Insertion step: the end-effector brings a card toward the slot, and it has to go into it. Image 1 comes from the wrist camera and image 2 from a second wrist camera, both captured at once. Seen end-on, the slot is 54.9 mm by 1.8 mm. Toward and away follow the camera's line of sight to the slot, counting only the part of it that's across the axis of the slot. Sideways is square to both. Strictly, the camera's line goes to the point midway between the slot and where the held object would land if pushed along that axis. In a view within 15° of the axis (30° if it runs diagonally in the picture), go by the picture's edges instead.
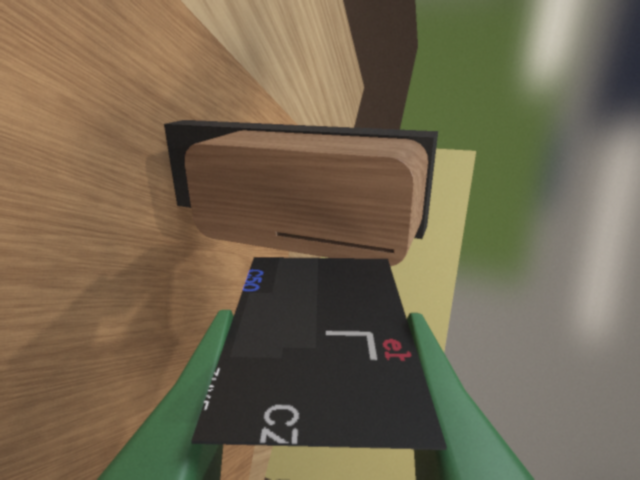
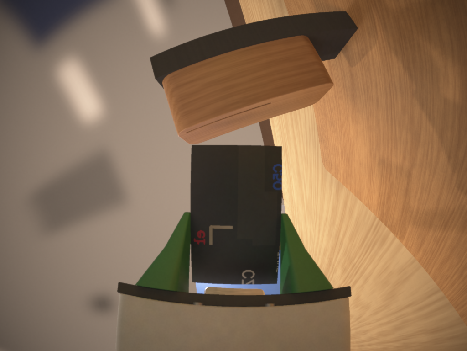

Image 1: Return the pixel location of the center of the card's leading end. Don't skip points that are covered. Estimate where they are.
(320, 258)
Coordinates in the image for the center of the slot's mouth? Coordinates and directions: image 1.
(331, 242)
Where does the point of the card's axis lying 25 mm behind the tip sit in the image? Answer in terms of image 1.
(320, 291)
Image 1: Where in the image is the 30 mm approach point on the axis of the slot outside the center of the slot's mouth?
(305, 272)
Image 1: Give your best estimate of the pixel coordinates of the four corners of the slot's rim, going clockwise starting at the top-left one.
(277, 232), (392, 249), (392, 253), (277, 235)
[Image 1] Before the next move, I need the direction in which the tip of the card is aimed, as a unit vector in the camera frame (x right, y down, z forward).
[0.03, -0.44, 0.90]
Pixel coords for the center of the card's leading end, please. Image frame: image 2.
(236, 145)
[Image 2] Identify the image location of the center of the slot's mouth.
(228, 116)
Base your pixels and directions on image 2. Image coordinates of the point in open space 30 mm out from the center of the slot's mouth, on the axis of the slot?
(246, 163)
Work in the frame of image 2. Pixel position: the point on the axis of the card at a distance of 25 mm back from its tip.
(236, 187)
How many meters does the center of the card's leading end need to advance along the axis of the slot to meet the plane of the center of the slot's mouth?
0.0178 m
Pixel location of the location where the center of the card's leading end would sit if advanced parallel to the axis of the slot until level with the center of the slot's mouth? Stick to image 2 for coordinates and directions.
(226, 117)
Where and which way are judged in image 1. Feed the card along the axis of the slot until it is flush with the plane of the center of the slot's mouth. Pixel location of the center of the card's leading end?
(335, 241)
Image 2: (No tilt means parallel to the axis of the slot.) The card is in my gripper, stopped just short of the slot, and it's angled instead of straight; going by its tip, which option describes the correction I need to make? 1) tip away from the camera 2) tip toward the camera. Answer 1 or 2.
2
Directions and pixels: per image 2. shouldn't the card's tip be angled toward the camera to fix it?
yes
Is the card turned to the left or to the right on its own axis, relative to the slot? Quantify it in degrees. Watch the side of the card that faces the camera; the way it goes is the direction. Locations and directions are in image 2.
1 degree right
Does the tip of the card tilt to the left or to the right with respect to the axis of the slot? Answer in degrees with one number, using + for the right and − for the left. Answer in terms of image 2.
+20
